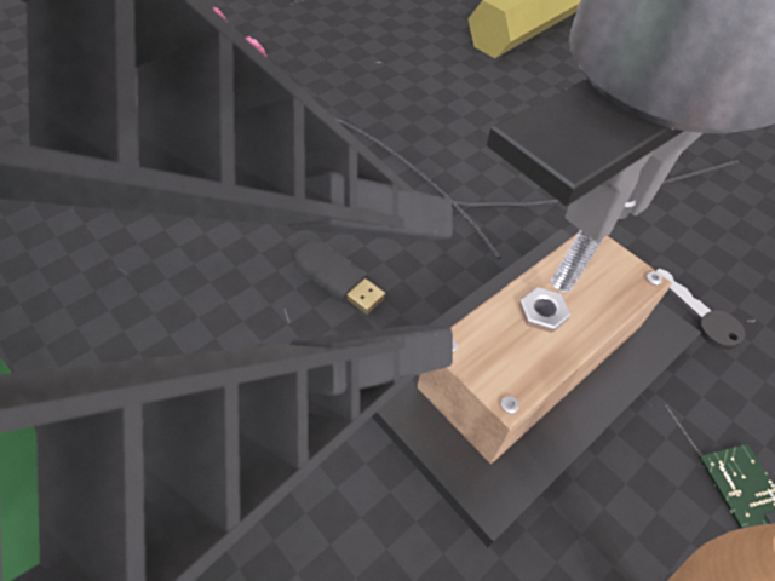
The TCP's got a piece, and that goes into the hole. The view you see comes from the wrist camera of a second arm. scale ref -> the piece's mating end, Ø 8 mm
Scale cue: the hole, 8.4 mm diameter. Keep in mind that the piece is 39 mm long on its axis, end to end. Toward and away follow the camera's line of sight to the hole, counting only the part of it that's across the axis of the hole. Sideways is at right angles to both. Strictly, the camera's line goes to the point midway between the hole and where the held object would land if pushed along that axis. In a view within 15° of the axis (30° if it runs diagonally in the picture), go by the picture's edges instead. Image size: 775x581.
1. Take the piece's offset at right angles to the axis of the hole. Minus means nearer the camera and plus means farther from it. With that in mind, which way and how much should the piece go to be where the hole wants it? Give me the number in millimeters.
-5.0 mm
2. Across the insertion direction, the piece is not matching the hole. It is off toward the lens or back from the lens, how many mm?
Back from the lens, 5.0 mm.
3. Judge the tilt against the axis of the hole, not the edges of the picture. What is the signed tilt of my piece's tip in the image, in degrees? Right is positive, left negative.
-4°
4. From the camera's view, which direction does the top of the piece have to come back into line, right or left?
Left
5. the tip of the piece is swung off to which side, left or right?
left
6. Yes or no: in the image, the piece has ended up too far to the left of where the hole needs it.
No
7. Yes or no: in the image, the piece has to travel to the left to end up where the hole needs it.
Yes
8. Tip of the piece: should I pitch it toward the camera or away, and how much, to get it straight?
Away, 14°
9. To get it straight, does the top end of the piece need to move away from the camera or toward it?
Toward
